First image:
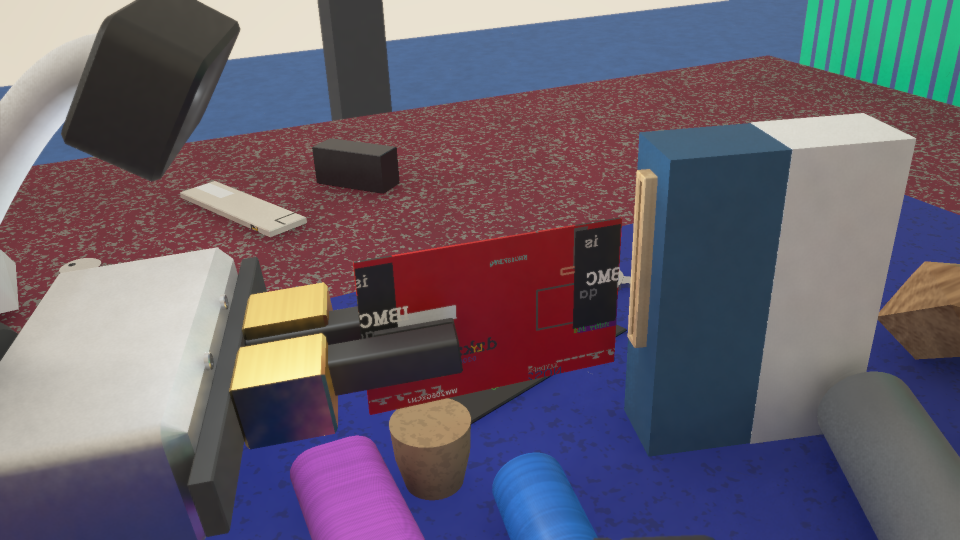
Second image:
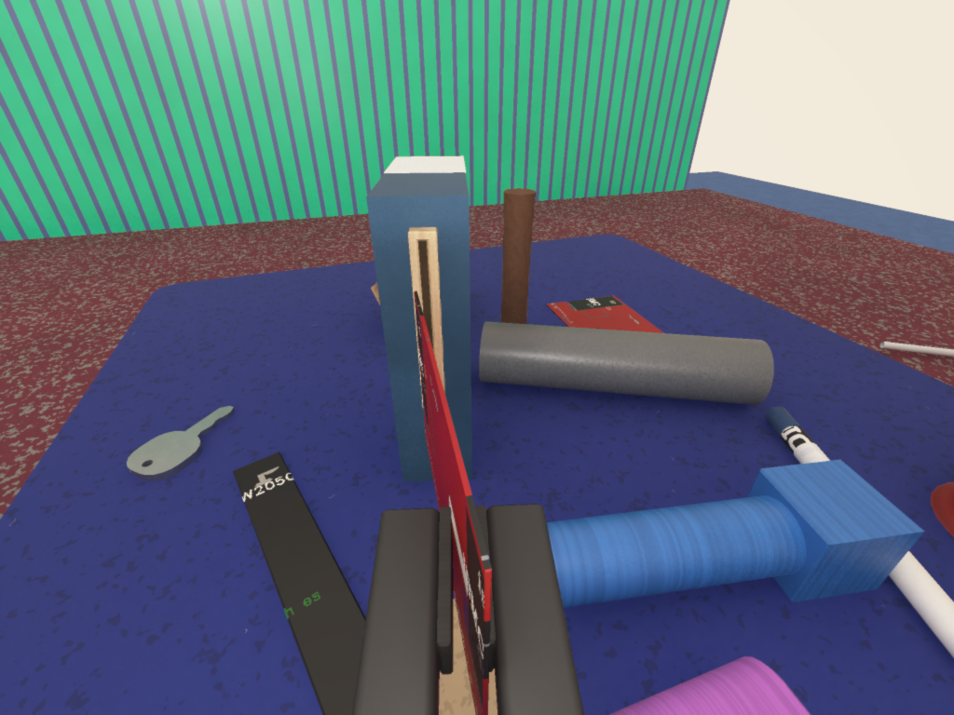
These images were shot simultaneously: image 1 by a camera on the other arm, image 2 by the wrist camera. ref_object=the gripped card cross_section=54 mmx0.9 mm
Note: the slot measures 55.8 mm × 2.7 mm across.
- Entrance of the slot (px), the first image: [635, 262]
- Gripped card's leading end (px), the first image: [617, 292]
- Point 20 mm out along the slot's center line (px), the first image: [574, 269]
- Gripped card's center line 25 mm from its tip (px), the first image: [547, 306]
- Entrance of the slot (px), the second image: [428, 331]
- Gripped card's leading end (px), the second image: [421, 371]
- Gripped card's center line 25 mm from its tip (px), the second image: [432, 422]
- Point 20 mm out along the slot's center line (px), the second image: [425, 366]
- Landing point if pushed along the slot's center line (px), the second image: [422, 363]
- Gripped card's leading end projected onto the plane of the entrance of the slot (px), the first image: [630, 291]
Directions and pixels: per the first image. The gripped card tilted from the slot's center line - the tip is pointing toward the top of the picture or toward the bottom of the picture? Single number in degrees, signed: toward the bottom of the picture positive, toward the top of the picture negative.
-4
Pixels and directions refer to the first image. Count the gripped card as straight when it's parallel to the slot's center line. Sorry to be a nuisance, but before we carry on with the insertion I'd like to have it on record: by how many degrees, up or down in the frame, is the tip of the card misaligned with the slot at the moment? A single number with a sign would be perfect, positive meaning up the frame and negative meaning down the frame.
+4°
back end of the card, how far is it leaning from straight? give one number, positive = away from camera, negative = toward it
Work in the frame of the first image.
-9°
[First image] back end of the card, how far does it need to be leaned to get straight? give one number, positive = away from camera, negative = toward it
+9°
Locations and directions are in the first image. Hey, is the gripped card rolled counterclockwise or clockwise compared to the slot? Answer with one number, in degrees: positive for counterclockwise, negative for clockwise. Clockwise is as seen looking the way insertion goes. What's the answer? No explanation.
0
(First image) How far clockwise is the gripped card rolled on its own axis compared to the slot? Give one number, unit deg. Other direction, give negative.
0
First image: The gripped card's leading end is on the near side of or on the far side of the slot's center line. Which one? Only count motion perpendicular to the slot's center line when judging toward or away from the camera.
Far side
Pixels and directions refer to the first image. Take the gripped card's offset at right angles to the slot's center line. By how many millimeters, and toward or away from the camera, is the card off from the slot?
8 mm away from the camera.
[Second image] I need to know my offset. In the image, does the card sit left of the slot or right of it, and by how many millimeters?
Left of it, 1 mm
